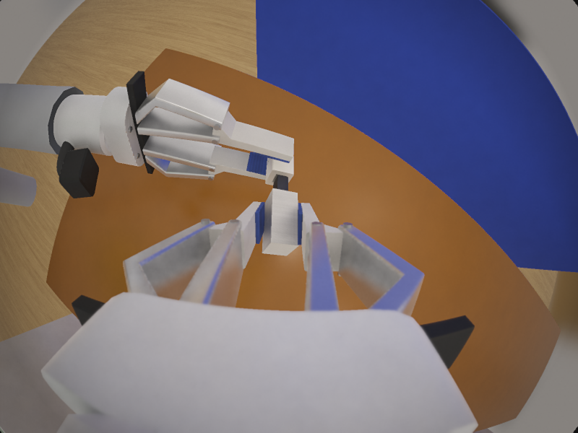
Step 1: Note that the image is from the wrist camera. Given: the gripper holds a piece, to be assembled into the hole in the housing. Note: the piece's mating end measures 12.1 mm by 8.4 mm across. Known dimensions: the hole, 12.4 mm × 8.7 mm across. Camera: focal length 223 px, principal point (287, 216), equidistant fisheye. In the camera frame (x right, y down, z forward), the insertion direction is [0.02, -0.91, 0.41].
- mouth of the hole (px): (279, 179)
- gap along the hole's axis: 2.4 mm
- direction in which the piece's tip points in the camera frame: [0.00, -0.89, 0.45]
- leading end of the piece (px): (280, 179)
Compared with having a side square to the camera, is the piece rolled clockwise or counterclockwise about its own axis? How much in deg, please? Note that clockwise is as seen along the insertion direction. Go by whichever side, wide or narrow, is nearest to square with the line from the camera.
Unclear from this view: probably between 42.0° clockwise and 13.0° clockwise. A closer look or another angle would help.
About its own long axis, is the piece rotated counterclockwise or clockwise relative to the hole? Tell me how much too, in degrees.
Unclear from this view: probably between 8.0° clockwise and 21.0° counterclockwise. I'd look again from closer, or from another side.
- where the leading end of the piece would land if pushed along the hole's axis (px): (280, 177)
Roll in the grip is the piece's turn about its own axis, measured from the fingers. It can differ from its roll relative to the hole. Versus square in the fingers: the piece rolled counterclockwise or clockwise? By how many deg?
Can't tell exactly from this view: probably between 28.0° clockwise and 1.0° counterclockwise. A closer look or another angle would help.
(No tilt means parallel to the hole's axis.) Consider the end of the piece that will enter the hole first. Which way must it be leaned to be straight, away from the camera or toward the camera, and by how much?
Toward the camera, 2.6°
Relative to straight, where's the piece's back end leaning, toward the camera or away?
It's leaning toward the camera.
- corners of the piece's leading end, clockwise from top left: (277, 174), (287, 176), (283, 184), (273, 182)
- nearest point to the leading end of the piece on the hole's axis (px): (278, 181)
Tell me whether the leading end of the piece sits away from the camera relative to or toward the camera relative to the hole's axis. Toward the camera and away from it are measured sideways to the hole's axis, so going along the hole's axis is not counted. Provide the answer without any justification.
toward
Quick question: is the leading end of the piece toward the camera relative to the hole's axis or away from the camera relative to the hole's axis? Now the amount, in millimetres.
toward, 2.8 mm
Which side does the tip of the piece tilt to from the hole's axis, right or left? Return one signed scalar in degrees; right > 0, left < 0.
-0.9
